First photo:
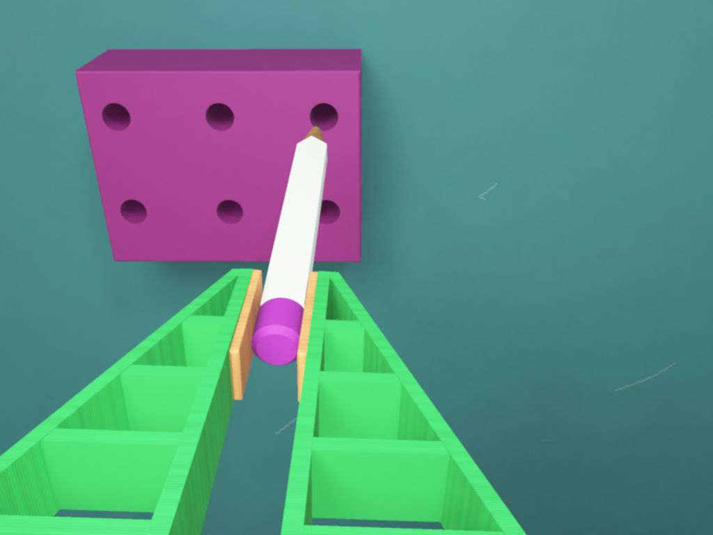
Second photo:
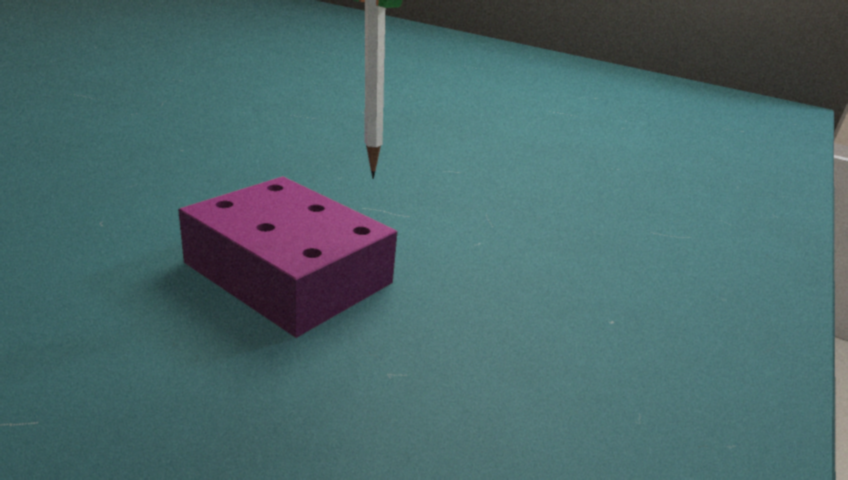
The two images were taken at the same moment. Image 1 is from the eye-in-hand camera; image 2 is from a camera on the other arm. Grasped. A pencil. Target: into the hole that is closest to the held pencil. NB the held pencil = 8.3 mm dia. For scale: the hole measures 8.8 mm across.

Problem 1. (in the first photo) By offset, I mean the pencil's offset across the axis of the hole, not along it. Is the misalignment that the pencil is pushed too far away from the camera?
No
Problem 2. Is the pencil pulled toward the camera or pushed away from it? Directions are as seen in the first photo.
pulled
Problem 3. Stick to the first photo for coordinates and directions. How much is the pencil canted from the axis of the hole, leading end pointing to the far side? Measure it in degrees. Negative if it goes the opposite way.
-4
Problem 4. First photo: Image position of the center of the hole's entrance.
(324, 117)
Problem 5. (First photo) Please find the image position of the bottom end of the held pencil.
(317, 124)
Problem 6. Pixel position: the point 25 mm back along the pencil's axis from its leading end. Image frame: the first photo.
(310, 164)
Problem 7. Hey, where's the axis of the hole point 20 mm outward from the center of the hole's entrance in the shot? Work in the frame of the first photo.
(319, 138)
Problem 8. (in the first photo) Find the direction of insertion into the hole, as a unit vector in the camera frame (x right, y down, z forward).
[0.02, -0.49, 0.87]
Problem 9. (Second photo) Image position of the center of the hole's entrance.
(361, 230)
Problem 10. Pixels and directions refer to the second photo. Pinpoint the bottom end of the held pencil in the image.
(373, 178)
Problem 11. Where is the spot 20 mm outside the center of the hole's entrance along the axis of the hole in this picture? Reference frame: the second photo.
(363, 193)
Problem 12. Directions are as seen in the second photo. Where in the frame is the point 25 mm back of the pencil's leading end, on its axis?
(373, 128)
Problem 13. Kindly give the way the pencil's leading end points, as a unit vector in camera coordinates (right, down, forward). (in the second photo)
[-0.06, 0.85, 0.53]
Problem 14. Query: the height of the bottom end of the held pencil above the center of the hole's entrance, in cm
2.58
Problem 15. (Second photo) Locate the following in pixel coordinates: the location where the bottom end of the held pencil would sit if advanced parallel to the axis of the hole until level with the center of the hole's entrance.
(369, 226)
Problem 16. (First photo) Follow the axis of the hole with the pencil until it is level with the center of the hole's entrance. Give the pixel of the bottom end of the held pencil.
(323, 97)
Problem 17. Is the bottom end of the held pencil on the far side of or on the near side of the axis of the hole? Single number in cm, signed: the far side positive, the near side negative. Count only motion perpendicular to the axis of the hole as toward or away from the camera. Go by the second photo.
0.45
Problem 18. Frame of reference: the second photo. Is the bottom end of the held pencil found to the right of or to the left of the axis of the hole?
Right
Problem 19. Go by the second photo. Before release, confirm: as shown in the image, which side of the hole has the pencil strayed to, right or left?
Right
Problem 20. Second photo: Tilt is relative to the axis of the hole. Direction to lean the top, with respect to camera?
Away from the camera.
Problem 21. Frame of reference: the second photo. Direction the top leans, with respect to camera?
Toward the camera.
